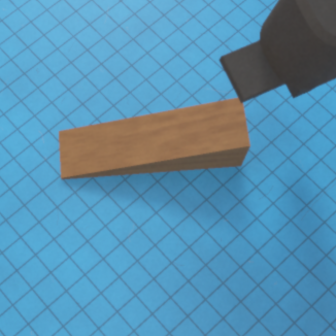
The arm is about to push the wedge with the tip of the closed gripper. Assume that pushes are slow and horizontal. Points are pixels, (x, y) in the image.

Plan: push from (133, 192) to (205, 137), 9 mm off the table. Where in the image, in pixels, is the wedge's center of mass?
(174, 140)

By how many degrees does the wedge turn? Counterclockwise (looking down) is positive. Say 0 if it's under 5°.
12
